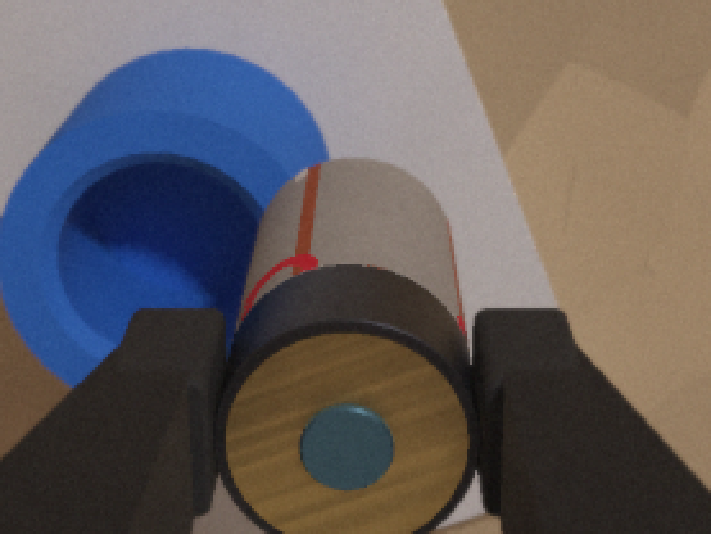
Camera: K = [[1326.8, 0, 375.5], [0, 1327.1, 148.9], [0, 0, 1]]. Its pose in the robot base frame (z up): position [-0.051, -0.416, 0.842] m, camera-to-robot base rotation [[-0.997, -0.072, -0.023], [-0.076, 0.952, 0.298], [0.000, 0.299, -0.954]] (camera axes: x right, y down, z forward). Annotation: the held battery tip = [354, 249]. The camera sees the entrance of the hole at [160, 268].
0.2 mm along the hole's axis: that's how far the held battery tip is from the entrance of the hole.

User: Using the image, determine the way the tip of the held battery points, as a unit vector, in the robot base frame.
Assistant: [0.00, 0.00, -1.00]
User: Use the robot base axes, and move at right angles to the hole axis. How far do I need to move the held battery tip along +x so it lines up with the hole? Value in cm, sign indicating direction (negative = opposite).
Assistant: 2.6
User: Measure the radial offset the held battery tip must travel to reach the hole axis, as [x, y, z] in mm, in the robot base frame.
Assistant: [25.6, 4.6, 0.0]
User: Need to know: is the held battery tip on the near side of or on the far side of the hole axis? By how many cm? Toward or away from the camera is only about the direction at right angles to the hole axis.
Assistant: 0.9 cm to the near side
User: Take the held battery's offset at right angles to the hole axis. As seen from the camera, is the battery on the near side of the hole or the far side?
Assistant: near
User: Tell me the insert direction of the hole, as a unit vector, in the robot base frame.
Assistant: [0.00, 0.00, -1.00]
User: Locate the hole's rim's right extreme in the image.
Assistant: [264, 290]
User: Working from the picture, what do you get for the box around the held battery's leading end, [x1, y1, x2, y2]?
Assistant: [256, 156, 452, 339]
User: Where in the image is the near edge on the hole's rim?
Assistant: [180, 170]
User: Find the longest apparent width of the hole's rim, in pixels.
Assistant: 214
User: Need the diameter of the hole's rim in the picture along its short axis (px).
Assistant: 195
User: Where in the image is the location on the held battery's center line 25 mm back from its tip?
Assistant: [351, 331]
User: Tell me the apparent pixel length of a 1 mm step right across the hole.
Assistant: 7.6
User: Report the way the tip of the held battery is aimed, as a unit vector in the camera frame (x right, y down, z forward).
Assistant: [0.00, -0.30, 0.95]
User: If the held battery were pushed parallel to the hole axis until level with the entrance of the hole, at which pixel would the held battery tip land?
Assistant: [354, 249]
